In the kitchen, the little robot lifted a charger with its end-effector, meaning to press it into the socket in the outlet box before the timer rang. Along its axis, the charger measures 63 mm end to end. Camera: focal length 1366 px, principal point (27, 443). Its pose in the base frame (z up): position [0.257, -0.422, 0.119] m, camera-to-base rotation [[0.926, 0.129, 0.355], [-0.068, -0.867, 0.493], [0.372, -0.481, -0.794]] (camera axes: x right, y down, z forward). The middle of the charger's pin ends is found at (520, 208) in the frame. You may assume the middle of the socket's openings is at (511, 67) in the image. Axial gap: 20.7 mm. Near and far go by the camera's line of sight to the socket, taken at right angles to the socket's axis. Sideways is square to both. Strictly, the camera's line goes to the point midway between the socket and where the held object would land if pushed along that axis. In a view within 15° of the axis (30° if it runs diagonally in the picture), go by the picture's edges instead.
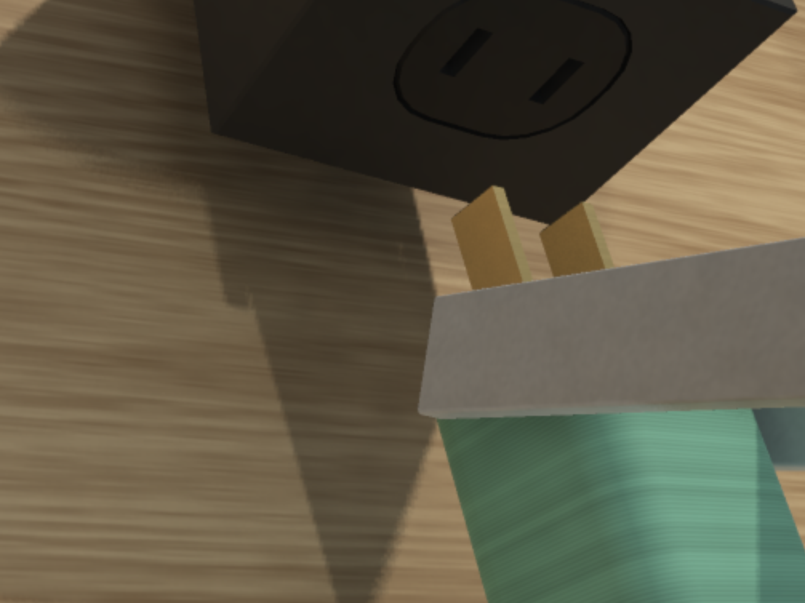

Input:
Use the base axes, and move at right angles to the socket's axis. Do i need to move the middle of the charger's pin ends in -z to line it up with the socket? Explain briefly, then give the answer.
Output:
Move right ≈ 3.0 mm, along [0.66, -0.03, 0.75]
Move away from the camera ≈ 1.6 mm, along [0.75, -0.03, -0.66]
z: 3.0 × 0.75 + 1.6 × -0.66 = 1.2 mm
Final answer: No
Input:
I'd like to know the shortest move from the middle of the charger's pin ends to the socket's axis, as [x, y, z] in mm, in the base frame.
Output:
[3.2, -0.1, 1.2]
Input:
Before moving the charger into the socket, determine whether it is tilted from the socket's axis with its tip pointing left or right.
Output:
Left
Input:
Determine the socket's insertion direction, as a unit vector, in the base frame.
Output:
[0.04, 1.00, 0.00]
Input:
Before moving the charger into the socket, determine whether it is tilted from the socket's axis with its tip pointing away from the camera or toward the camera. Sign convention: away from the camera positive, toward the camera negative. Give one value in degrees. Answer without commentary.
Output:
-9
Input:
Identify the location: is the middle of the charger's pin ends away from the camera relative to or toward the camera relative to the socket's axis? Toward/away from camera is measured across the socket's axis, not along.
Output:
Toward
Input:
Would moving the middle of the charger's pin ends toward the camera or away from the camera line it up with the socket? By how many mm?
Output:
Away, 1.6 mm
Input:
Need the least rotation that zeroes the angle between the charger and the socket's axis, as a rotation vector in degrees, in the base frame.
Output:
[-5, 0, -8]
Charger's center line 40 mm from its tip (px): (637, 565)
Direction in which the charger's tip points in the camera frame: [-0.14, -0.91, 0.39]
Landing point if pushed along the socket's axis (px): (481, 67)
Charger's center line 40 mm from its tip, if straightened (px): (614, 548)
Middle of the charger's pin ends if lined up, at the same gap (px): (552, 208)
